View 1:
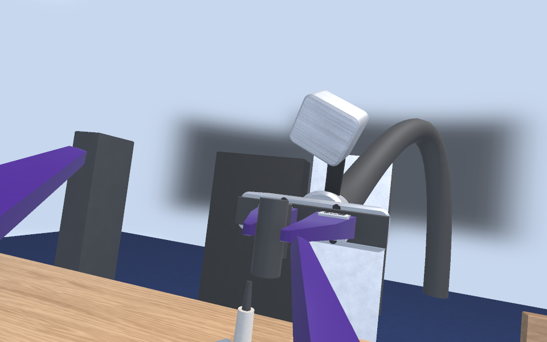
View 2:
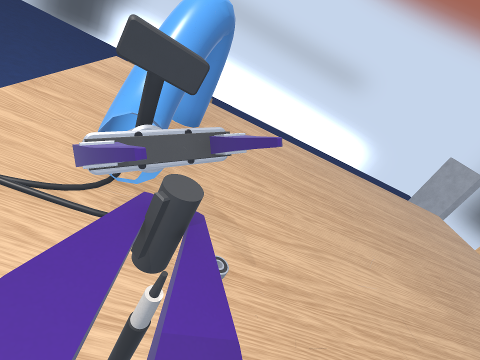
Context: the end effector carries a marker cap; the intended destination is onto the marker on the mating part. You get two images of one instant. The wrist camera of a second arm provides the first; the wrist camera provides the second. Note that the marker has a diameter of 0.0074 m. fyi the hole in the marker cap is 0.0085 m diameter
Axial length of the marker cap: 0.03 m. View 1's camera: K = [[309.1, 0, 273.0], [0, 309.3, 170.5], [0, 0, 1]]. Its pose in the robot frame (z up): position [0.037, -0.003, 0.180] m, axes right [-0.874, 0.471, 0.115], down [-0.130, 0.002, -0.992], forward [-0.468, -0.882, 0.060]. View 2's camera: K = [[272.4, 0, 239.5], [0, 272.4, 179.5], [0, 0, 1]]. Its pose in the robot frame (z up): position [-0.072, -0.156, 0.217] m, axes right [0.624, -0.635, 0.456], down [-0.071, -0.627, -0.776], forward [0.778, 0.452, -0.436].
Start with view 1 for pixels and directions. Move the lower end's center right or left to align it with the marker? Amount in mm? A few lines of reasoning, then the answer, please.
Lower end at (265, 274), marker at (249, 281)
Gap along the axis ≈ 4.1 mm
Pushed straight on, it lands at (264, 284)
Its miss has a component of 15.0 px right
Scale that way ≈ 2.49 px/mm
Offset = 15.0 / 2.49 = 6.0 mm
So: 6.0 mm left
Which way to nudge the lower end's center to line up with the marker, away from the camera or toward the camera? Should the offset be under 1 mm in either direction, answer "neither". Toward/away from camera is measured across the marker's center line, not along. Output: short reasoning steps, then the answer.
View 1: lower end at (265, 274), marker at (249, 281)
View 2: lower end at (150, 258), marker at (164, 273)
Let g be the gap along the axis, d the offset away from view 1's camera, and s the offset to the right in view 1
s ≈ 6.0 mm
In view 1 it looks 3.2 mm out along the axis: 0.96 g + 0.29 d - 0.01 s = 3.2
In view 2 it looks 2.1 mm out along the axis: 0.65 g - 0.67 d - 0.35 s = 2.1
Solving: g = 4.1 mm, d = -2.3 mm
So: away
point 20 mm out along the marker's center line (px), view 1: (255, 232)
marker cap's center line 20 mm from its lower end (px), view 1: (271, 224)
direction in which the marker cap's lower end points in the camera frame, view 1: [-0.12, 0.99, -0.06]
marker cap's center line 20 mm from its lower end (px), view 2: (171, 214)
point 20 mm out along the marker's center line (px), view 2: (186, 232)
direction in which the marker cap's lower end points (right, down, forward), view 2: [-0.45, 0.78, 0.44]
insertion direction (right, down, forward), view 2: [-0.46, 0.78, 0.44]
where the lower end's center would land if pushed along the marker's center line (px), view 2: (146, 266)
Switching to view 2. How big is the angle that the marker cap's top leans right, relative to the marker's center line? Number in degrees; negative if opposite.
0
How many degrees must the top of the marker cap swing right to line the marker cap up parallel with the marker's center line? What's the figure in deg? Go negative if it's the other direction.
0
